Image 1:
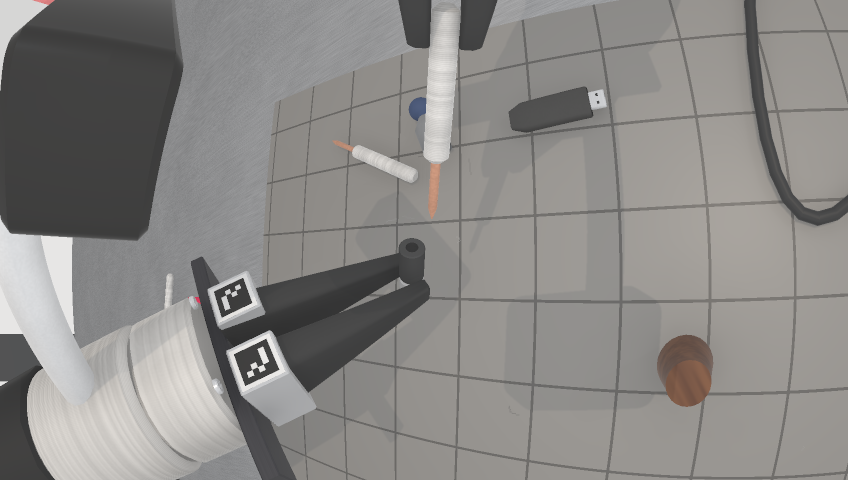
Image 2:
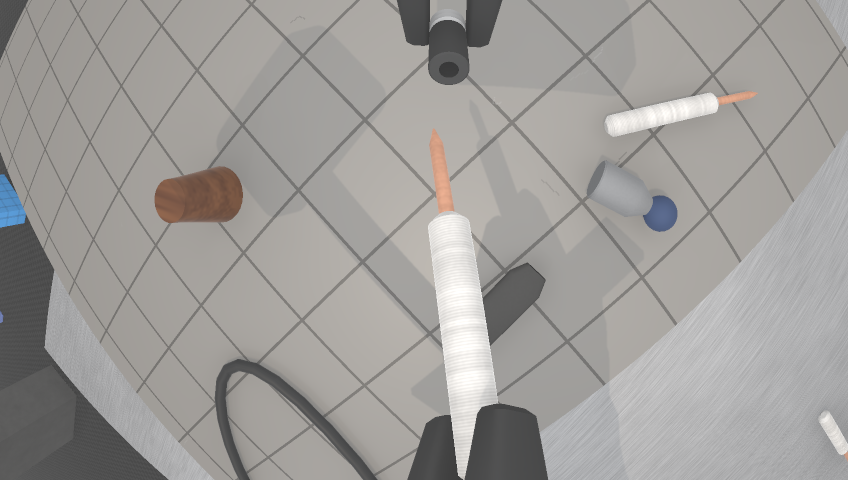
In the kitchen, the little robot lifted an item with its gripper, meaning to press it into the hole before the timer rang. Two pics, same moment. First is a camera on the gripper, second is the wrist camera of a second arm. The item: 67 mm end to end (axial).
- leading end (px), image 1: [431, 218]
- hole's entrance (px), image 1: [412, 247]
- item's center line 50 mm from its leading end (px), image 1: [442, 67]
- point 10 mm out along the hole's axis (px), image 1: [412, 227]
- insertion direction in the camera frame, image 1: [-0.03, 0.66, 0.75]
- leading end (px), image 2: [433, 129]
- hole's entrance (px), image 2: [448, 69]
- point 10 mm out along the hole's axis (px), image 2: [449, 96]
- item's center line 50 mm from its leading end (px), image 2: [470, 375]
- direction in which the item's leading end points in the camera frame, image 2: [-0.10, -0.89, 0.45]
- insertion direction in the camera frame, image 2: [0.03, -0.84, 0.54]
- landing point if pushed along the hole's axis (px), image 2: [434, 88]
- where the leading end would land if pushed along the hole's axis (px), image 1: [429, 247]
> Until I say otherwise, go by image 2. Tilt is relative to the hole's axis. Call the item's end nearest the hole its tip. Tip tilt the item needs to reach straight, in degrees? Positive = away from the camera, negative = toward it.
+6°
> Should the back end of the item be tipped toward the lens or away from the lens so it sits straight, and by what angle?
Toward the lens, 6°
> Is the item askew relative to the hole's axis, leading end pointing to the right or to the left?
left
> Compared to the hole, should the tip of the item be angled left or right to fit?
Right.
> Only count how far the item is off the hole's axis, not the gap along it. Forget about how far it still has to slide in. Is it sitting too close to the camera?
No
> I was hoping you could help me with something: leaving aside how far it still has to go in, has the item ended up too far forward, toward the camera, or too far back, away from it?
back
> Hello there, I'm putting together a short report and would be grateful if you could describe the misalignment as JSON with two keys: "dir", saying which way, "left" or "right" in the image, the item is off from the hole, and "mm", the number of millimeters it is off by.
{"dir": "left", "mm": 3.3}
